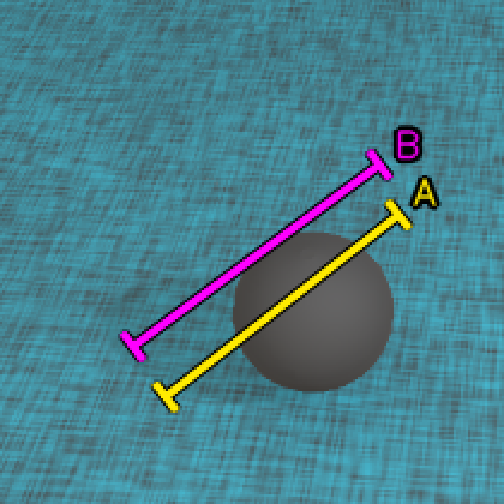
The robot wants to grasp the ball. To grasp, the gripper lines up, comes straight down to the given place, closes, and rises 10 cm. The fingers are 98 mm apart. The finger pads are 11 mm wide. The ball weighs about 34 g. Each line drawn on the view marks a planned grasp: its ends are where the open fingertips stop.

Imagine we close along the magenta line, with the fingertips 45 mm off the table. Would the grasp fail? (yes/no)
yes
